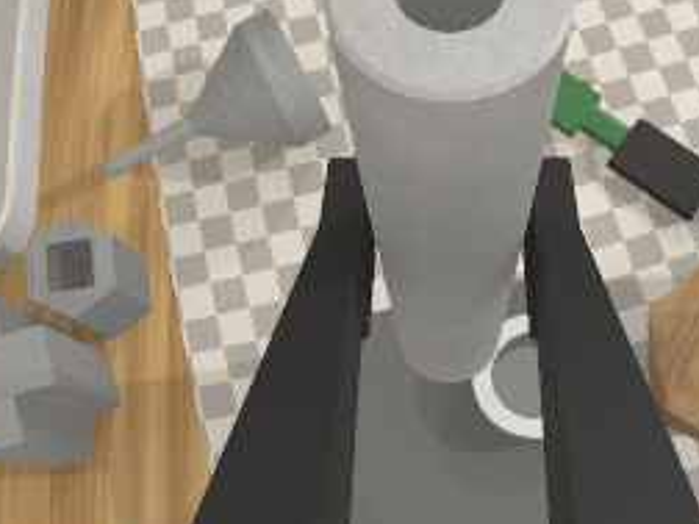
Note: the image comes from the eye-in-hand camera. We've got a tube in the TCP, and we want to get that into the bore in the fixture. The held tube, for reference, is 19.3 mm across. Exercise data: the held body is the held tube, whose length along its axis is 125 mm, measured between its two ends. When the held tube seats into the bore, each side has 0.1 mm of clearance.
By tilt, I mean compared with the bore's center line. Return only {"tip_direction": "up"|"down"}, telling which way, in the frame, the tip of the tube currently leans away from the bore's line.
{"tip_direction": "down"}
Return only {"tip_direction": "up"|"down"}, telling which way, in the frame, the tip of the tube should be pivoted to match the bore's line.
{"tip_direction": "up"}
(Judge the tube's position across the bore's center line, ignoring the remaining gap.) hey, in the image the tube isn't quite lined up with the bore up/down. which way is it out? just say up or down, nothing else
up
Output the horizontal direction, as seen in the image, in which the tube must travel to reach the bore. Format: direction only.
right
